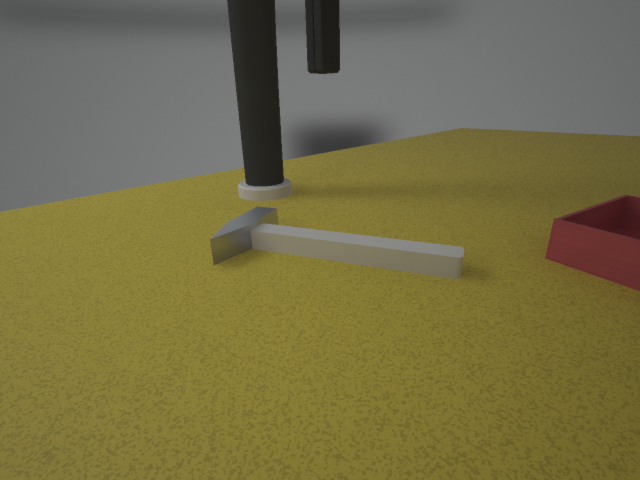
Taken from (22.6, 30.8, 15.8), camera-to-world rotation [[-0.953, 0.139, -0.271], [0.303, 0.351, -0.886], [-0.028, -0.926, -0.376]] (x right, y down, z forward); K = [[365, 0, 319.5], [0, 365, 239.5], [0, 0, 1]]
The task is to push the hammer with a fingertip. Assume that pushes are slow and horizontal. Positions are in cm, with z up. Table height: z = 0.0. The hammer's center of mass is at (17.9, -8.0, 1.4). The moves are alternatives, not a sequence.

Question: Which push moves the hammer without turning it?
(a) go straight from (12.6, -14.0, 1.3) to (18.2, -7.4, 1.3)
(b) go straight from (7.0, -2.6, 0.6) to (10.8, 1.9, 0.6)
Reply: (a)
